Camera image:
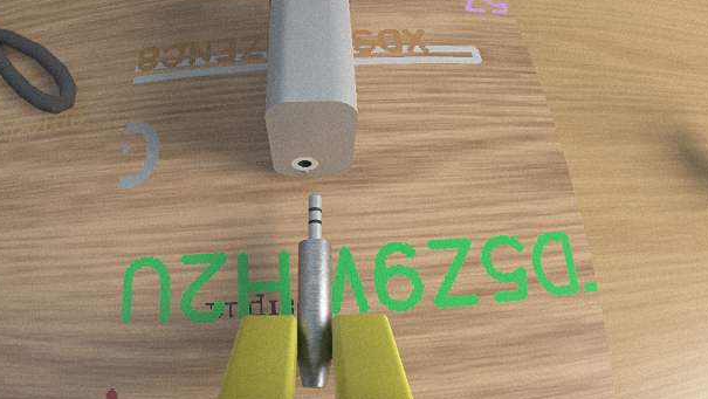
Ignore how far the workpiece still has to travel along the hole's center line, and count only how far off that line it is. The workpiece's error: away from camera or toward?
Toward the camera.
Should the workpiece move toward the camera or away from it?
away
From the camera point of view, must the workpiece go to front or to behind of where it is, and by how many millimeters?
To behind, 2.3 mm
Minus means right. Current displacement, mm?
-2.7 mm
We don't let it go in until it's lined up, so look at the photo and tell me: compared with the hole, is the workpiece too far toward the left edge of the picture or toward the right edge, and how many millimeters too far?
Toward the right edge, 2.7 mm
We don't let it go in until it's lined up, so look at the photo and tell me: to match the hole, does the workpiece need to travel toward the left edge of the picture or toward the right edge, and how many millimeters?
Toward the left edge, 2.7 mm
